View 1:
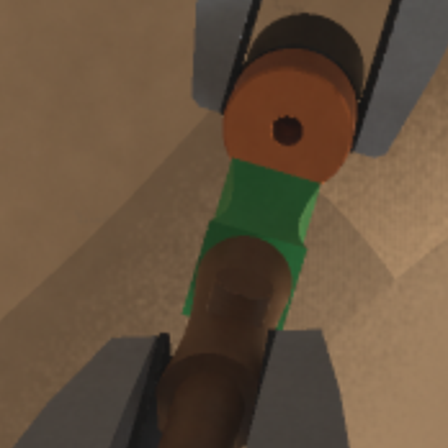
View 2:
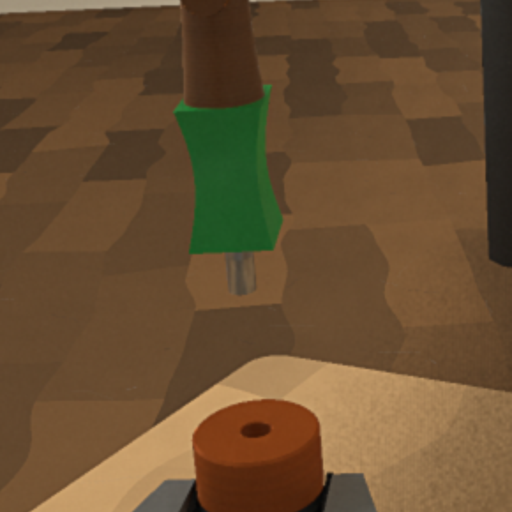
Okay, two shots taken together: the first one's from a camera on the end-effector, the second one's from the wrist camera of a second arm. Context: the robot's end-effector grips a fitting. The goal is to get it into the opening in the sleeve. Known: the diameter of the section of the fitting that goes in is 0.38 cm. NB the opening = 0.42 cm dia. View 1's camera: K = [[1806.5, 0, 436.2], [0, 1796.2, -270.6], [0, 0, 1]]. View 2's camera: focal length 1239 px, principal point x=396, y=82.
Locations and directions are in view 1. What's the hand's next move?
It's lined up and straight, so push it straight in.
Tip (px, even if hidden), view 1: x=270, y=189
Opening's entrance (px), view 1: x=287, y=131
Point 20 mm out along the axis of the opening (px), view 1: x=271, y=186
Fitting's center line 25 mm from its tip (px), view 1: x=246, y=274
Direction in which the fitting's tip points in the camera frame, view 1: [0.02, -0.12, 0.99]
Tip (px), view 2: x=242, y=289
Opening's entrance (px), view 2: x=256, y=429
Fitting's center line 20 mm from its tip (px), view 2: x=229, y=148
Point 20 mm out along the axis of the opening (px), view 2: x=243, y=296
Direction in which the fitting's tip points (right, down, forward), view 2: [0.06, 0.97, 0.25]
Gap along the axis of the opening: 21 mm
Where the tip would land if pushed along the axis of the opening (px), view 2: x=255, y=429
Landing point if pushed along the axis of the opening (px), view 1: x=287, y=131
